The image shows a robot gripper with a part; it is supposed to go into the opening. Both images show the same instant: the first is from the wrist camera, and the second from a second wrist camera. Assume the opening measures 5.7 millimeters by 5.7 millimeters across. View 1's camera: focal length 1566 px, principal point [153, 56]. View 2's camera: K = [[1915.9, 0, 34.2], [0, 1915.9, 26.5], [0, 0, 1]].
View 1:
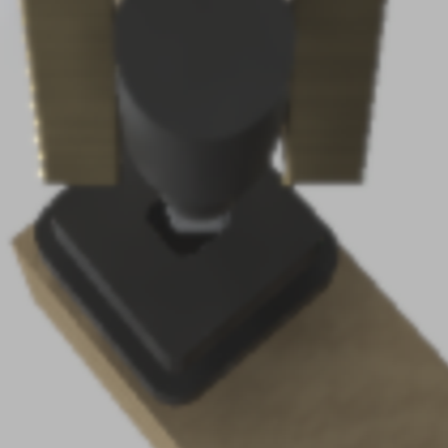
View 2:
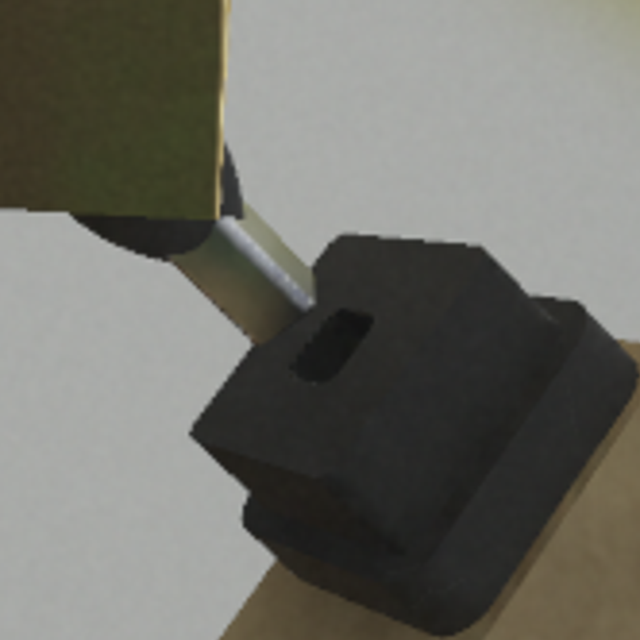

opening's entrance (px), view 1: [186, 217]
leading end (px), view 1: [199, 202]
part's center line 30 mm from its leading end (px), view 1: [203, 77]
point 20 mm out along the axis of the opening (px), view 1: [186, 146]
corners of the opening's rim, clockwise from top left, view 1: [141, 213], [190, 174], [231, 221], [182, 261]
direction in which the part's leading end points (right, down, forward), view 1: [0.02, 0.37, 0.93]
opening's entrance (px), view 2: [331, 345]
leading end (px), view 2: [284, 308]
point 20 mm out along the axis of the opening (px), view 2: [127, 142]
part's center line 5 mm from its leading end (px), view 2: [233, 258]
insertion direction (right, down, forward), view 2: [0.69, 0.68, 0.25]
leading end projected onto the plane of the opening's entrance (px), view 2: [331, 355]
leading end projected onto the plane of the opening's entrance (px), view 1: [199, 217]
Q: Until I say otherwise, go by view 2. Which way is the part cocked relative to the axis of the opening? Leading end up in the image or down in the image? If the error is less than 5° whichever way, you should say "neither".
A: neither
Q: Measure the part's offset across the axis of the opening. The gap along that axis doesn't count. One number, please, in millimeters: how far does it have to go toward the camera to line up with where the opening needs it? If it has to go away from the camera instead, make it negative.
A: -1 mm
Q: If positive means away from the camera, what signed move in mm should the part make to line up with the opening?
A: +1 mm
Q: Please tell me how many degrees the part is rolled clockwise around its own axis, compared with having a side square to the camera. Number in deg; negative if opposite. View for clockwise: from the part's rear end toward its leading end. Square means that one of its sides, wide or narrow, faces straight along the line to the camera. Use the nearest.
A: 23
